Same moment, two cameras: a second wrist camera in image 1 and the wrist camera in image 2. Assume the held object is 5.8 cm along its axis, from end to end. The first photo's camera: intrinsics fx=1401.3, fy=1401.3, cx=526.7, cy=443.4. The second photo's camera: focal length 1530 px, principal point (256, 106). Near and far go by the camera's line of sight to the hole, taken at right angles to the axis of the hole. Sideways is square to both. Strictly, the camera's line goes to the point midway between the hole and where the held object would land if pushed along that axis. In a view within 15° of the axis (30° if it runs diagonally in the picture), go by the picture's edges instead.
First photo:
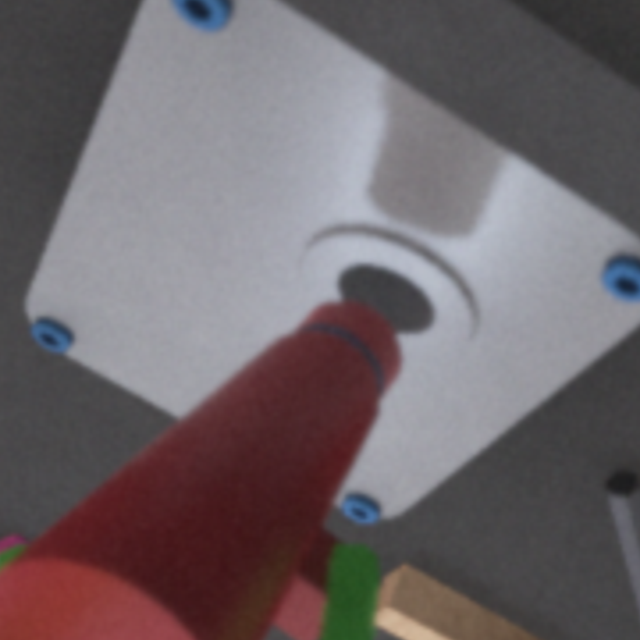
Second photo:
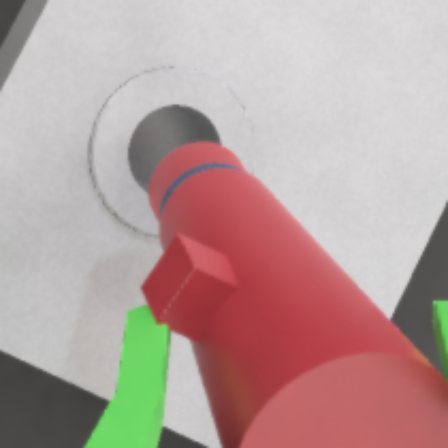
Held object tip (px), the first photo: (353, 346)
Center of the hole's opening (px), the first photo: (386, 300)
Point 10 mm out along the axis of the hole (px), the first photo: (355, 361)
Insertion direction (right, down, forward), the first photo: [0.31, -0.80, 0.52]
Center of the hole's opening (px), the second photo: (175, 153)
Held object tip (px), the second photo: (195, 185)
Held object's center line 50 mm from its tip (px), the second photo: (324, 409)
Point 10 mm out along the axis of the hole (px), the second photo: (196, 158)
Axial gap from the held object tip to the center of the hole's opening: 10.2 mm
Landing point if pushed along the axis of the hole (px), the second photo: (174, 178)
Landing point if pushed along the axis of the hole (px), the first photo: (384, 283)
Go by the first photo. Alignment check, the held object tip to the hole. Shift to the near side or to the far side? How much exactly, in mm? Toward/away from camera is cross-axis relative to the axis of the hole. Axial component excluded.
Far side, 3.2 mm
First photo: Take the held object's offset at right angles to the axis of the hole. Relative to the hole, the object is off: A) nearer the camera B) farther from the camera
A
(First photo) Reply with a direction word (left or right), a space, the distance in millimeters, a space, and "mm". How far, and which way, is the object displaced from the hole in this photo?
left 1.1 mm
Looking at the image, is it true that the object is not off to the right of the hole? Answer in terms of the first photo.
Yes
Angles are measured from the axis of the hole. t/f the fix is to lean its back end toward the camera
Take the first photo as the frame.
false
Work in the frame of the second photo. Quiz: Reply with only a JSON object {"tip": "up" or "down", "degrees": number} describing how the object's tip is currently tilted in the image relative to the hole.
{"tip": "up", "degrees": 21}
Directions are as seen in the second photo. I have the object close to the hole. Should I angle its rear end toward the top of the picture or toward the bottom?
Top
